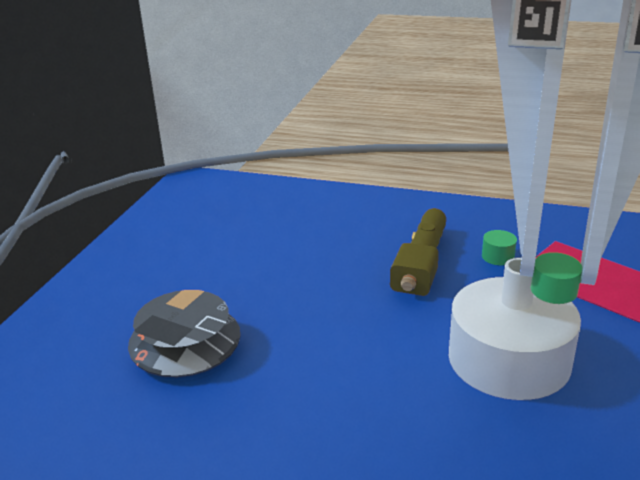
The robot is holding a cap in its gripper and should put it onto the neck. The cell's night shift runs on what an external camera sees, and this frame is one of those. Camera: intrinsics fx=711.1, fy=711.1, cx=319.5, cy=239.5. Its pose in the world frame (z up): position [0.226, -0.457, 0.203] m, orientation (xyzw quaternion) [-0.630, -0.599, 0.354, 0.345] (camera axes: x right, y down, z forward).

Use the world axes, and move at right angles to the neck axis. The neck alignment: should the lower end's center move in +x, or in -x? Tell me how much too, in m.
-x, 0.0183 m
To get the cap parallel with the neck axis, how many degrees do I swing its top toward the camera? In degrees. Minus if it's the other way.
-2.2
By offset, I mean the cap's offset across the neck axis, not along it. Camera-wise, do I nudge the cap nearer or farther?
farther
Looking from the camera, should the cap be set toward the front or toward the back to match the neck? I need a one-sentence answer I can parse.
It should be set toward the back.
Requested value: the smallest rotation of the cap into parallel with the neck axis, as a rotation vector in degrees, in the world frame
[-1, -2, 0]
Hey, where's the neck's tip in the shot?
[521, 266]
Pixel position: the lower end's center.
[553, 290]
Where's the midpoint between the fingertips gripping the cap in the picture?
[556, 277]
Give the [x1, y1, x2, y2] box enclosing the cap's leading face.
[530, 277, 577, 304]
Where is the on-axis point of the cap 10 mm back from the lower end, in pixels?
[557, 268]
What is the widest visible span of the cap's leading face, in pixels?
48 px
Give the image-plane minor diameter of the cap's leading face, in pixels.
26 px
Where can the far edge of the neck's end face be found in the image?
[522, 258]
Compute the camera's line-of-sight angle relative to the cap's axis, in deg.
54.3°
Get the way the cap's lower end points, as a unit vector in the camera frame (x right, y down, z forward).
[0.04, 0.84, 0.54]
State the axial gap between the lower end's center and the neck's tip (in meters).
0.0005 m
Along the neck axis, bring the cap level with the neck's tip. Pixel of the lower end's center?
[553, 291]
